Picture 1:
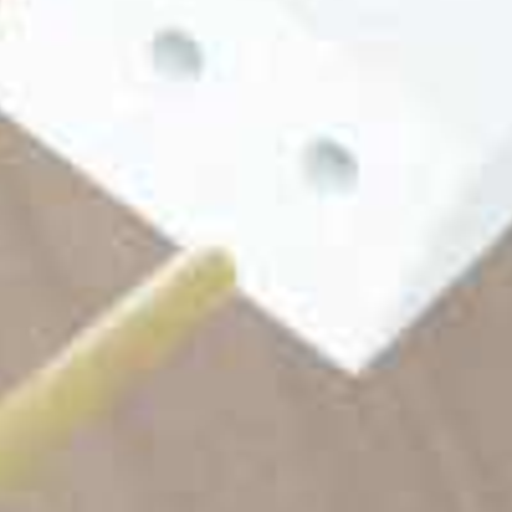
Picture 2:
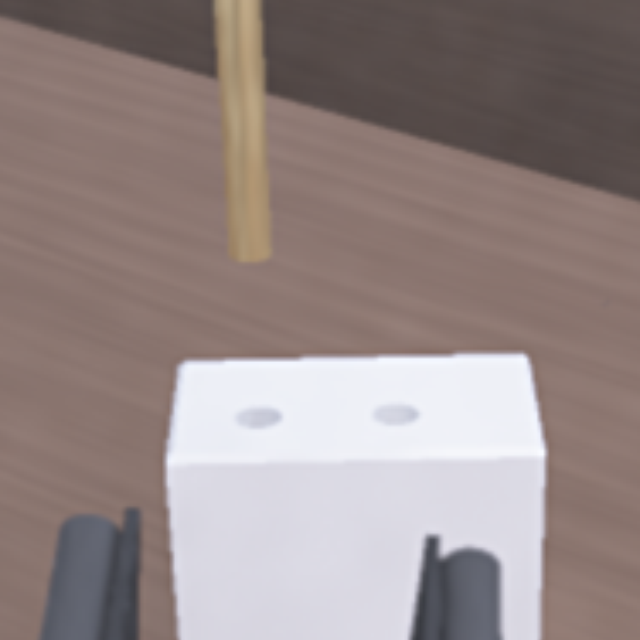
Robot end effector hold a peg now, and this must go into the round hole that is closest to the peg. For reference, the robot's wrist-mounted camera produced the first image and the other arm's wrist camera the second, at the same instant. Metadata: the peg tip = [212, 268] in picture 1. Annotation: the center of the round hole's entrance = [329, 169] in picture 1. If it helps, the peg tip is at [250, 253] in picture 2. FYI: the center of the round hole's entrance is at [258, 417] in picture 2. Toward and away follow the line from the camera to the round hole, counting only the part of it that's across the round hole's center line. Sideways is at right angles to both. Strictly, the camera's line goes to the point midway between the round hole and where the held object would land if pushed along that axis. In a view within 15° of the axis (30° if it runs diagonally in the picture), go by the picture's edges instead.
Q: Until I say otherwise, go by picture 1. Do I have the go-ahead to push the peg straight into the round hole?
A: Yes. It's lined up and straight, so guide it straight in.
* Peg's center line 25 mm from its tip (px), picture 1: [16, 434]
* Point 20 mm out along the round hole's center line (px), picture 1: [193, 284]
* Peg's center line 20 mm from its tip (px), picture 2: [239, 44]
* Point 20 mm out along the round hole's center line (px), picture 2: [248, 226]
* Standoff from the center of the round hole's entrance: 17.3 mm
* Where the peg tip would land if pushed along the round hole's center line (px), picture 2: [258, 417]
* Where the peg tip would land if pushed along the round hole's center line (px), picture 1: [329, 169]
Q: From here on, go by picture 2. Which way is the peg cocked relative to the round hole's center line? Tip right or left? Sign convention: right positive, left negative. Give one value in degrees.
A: 0
